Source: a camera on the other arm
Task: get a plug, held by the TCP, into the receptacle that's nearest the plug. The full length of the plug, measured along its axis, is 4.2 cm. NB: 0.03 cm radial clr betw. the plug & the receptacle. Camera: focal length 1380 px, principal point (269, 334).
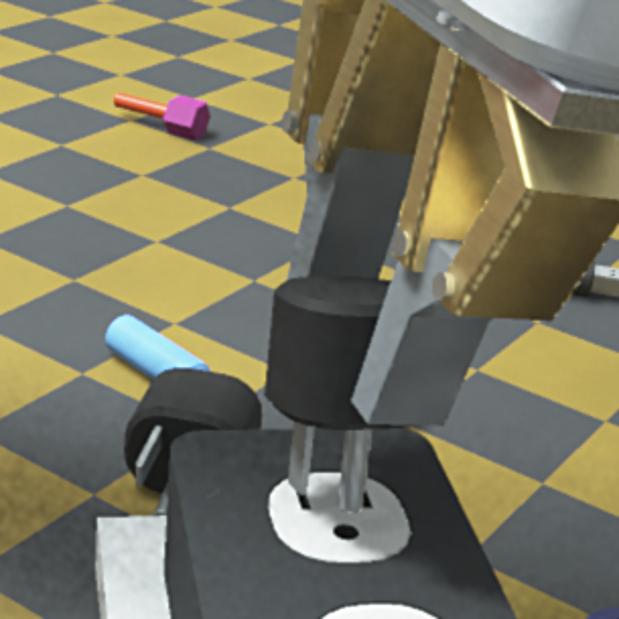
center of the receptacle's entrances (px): (339, 514)
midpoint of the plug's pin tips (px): (336, 498)
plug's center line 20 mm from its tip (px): (347, 401)
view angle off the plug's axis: 70°
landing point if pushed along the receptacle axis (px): (334, 513)
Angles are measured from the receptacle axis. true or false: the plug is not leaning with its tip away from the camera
true
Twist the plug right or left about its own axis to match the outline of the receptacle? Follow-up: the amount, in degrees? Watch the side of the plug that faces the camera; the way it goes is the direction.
left, 11°
